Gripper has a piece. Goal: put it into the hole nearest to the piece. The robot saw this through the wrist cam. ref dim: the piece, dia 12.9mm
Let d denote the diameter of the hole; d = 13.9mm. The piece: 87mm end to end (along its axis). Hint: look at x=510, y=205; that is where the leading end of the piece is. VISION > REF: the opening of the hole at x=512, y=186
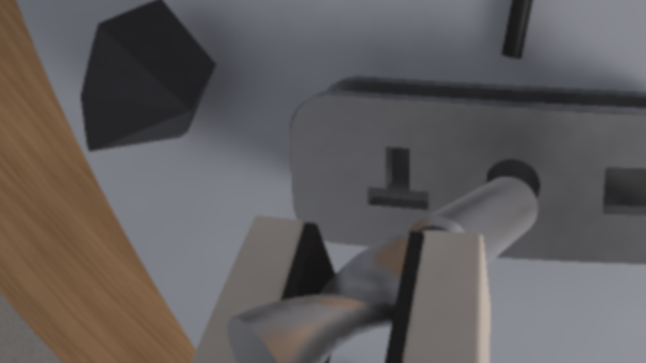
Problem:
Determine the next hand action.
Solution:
Tilt the piece's back end 15° to the right and 3° away from the viewer, pivoting on its leading end. Move the piece 0.6 mm to the left and 3.7 mm away from the viewer. Then slide it straight in.
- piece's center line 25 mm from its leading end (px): x=467, y=234
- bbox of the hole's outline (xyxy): [484, 159, 540, 212]
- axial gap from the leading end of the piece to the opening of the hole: 23.6 mm
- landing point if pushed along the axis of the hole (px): x=517, y=172
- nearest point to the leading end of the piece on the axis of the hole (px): x=504, y=220
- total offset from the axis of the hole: 3.8 mm
